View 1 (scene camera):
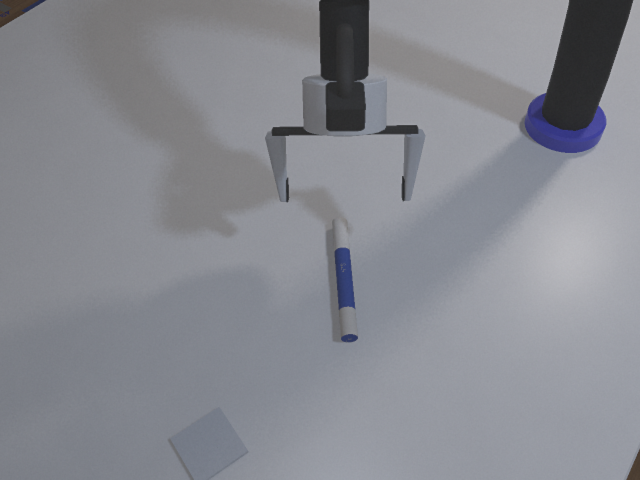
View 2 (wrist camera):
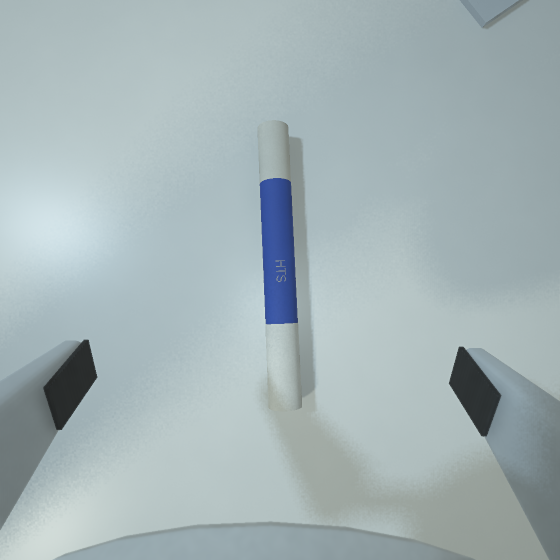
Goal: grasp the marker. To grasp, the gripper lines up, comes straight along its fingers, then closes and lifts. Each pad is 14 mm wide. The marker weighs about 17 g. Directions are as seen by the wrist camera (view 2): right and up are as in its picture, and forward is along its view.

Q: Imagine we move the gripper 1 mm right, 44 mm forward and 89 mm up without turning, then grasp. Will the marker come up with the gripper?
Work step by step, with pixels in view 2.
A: Open fingertips: (149, 122) and (406, 128)
Their height above the table: 43 mm
Way in: clear.
Between the pads: nothing. They close 27 mm short of it.
Answer: No

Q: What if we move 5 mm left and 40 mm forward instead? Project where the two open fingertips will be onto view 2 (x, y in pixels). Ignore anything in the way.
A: (131, 337) and (395, 342)
